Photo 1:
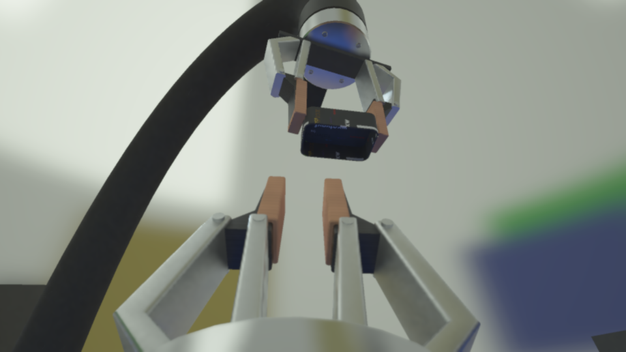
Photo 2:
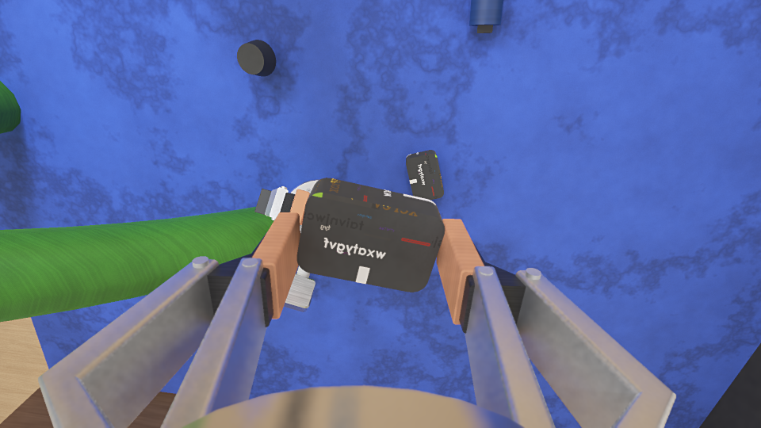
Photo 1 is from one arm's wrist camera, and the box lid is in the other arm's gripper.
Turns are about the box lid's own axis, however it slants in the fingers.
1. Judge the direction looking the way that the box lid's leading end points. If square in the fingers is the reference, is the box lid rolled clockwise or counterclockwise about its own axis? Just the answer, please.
clockwise
